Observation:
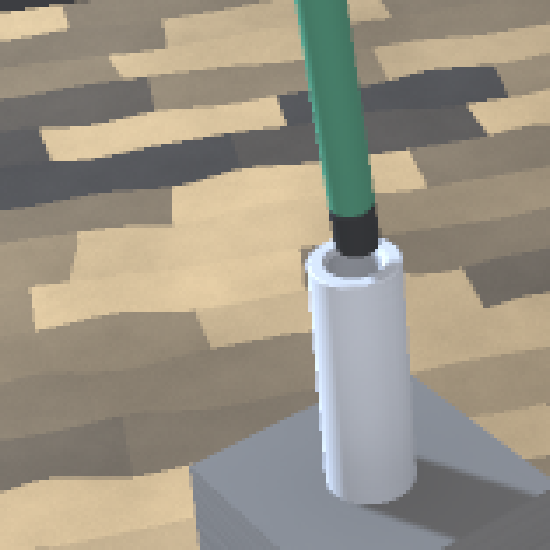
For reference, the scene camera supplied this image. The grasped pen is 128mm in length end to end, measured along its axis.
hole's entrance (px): [354, 260]
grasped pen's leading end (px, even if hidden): [357, 244]
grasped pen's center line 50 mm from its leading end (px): [330, 61]
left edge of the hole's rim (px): [327, 262]
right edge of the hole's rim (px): [382, 258]
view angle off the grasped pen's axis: 44 deg
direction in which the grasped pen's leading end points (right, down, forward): [0.10, 0.76, 0.65]
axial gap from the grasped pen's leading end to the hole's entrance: 3.9 mm
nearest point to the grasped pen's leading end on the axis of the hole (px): [353, 244]
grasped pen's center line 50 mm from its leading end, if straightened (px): [341, 24]
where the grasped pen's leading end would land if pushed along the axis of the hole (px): [359, 260]
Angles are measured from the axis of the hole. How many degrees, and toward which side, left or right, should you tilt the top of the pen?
3 degrees, right
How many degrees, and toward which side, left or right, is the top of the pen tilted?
3 degrees, left
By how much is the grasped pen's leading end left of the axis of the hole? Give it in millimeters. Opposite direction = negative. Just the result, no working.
-0.9
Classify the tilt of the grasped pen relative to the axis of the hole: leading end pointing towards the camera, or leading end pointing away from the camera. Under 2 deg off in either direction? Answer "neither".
away
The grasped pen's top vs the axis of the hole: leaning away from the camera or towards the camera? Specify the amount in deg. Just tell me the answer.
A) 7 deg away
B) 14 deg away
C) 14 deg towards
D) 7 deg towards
C
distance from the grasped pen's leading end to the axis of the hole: 0.9 mm
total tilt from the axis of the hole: 14 deg
